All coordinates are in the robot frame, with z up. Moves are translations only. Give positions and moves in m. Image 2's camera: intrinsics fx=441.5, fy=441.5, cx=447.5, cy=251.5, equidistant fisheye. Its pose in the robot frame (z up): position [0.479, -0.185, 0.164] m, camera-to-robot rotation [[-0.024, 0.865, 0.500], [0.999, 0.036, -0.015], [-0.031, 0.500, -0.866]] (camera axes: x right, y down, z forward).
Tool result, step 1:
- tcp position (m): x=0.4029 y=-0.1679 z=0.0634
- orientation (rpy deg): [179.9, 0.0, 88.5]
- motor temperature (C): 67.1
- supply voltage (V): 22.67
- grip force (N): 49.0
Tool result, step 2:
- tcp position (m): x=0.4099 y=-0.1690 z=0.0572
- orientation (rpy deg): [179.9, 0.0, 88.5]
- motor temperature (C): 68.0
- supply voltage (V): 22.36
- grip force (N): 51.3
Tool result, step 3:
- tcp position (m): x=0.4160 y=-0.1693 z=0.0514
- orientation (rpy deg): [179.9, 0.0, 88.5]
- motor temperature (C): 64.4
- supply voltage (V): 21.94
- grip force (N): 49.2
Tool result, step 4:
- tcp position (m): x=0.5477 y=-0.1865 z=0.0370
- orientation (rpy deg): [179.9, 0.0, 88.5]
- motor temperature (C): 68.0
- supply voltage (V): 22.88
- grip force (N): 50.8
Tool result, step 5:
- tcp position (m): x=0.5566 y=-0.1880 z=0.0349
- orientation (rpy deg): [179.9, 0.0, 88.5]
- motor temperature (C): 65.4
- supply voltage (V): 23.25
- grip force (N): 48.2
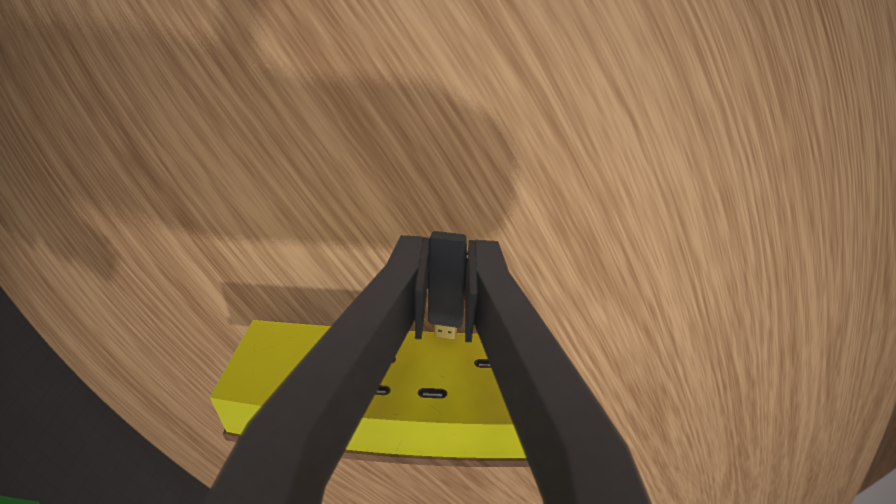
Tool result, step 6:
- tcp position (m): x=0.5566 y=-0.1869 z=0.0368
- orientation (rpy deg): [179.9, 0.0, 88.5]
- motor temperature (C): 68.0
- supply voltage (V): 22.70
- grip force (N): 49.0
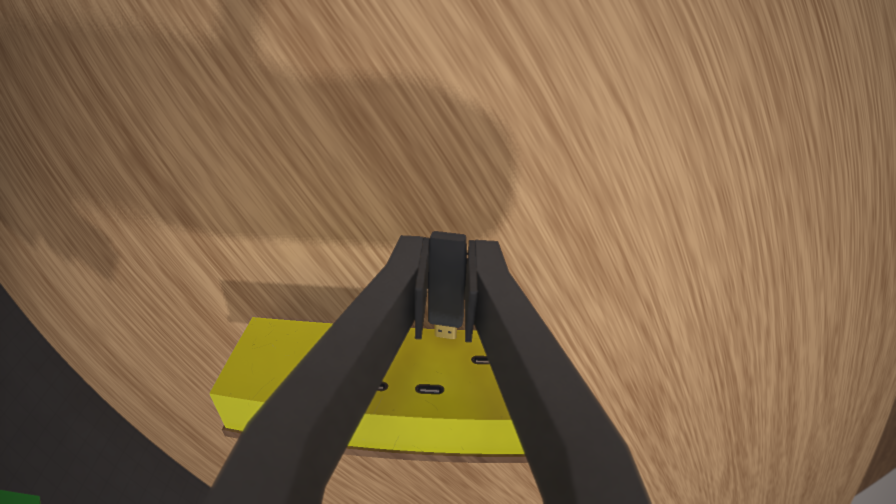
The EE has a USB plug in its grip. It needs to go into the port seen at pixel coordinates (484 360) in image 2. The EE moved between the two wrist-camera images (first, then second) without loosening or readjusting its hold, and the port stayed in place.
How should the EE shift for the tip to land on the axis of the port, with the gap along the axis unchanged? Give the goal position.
x=0.5566 y=-0.1715 z=0.0379
